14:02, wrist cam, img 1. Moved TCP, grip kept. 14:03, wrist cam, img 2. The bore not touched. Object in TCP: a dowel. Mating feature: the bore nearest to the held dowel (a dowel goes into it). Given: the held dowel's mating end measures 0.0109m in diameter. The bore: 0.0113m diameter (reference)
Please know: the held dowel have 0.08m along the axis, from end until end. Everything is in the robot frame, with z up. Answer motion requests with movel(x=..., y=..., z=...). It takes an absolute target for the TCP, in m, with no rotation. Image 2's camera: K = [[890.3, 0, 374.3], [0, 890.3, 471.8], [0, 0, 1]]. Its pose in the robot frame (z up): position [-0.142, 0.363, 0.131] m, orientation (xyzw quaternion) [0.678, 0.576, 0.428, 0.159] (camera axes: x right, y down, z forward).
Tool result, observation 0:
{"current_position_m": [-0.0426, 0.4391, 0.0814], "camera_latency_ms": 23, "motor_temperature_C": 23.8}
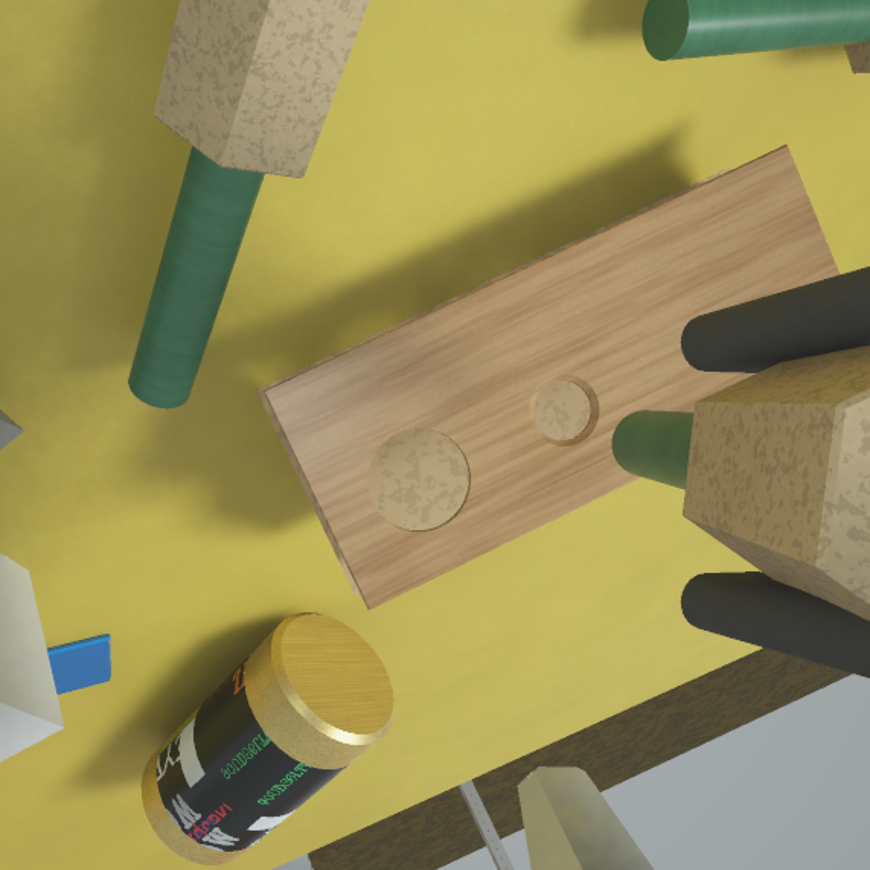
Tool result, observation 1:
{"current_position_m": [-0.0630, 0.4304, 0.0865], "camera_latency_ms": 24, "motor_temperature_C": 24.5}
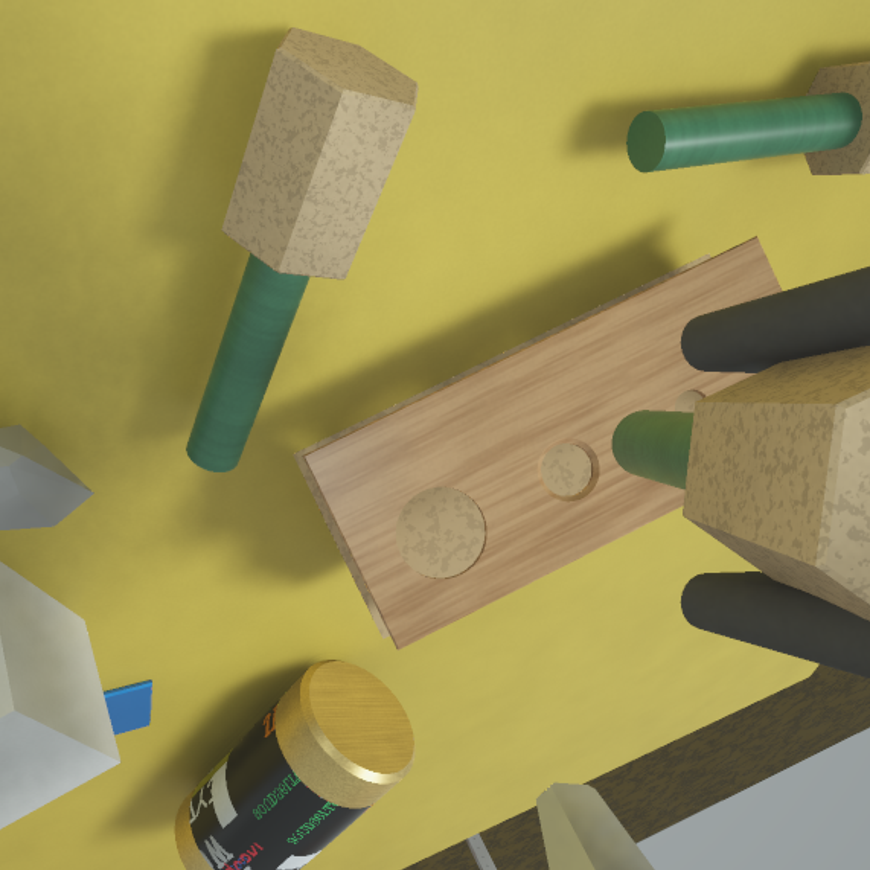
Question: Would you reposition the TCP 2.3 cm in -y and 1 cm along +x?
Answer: movel(x=-0.0530, y=0.4074, z=0.0865)
